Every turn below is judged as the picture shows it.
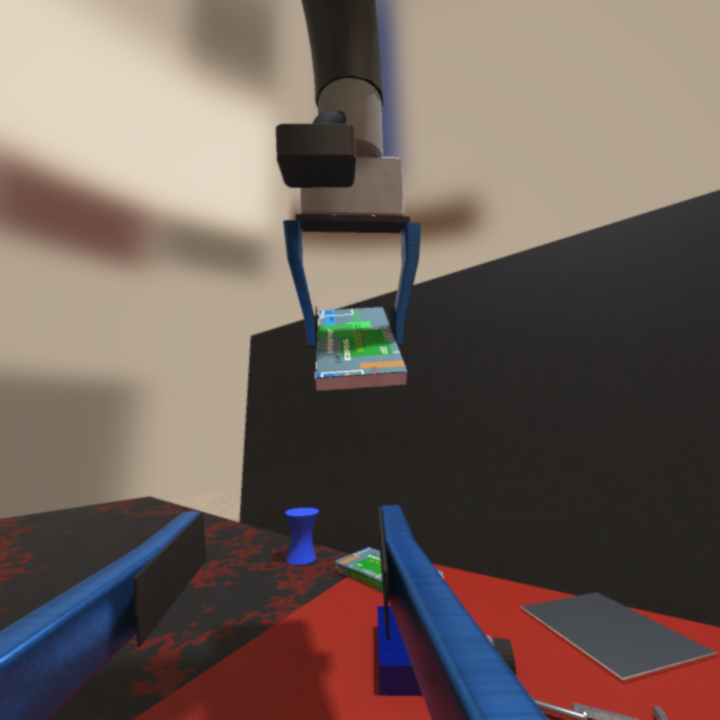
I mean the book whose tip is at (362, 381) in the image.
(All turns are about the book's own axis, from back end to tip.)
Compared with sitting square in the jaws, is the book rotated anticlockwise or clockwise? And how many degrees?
Anticlockwise, 3°
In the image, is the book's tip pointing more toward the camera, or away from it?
Toward
